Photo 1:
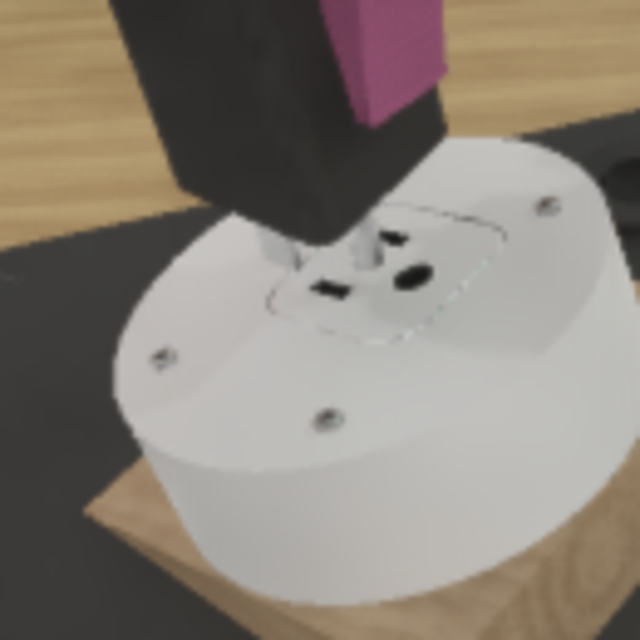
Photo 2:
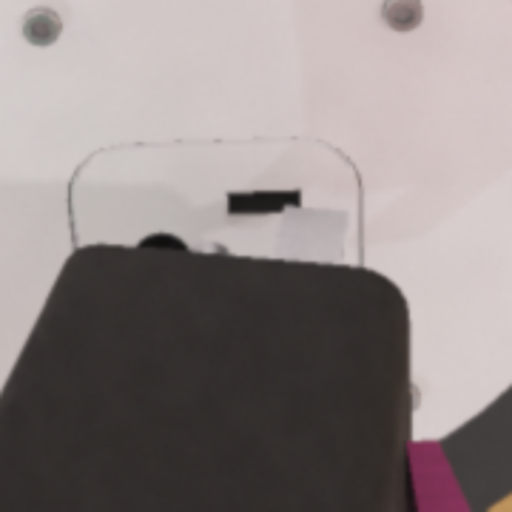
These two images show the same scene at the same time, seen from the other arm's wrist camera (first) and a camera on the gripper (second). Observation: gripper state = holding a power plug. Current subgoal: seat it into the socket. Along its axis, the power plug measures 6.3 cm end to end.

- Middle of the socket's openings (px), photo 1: (384, 269)
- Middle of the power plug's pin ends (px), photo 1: (338, 248)
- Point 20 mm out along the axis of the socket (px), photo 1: (336, 155)
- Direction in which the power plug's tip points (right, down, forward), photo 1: [0.19, 0.74, 0.65]
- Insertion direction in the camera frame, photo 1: [0.32, 0.80, 0.50]
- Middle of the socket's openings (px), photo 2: (217, 254)
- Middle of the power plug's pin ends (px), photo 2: (269, 262)
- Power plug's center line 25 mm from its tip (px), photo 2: (220, 451)
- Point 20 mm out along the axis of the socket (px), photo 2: (219, 399)
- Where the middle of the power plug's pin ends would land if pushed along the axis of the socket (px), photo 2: (267, 235)
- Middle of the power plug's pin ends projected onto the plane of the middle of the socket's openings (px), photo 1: (349, 272)
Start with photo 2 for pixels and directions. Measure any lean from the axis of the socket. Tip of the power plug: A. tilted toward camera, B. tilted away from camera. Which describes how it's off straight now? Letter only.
B
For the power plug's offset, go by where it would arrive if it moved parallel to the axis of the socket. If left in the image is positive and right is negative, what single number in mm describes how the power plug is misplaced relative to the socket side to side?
-5.3 mm
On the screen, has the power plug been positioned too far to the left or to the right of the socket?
It has been positioned too far to the right.
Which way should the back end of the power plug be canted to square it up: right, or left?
It should be canted right.
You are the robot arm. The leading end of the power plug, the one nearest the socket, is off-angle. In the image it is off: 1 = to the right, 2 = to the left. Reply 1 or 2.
1
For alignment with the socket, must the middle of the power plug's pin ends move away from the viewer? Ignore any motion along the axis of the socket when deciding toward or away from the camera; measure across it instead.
Yes
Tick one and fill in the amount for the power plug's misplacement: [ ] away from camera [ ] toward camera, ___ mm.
Toward camera, 2.3 mm
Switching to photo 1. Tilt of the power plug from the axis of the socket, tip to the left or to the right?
Left
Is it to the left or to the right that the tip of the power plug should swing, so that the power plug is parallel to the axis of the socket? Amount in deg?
Right, 5°
